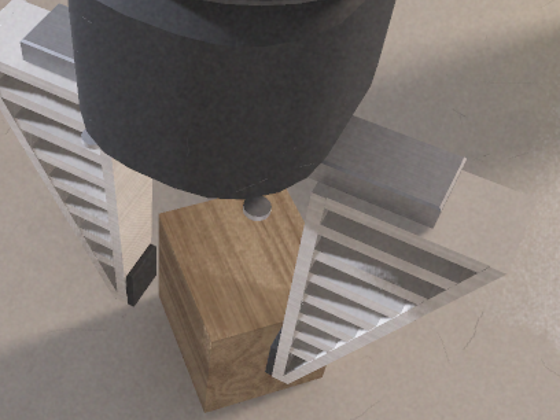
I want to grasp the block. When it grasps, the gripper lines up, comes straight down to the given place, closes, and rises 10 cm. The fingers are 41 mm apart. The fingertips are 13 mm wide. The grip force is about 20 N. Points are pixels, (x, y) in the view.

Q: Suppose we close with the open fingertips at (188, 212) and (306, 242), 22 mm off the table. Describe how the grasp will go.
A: It slips out as the fingers close.
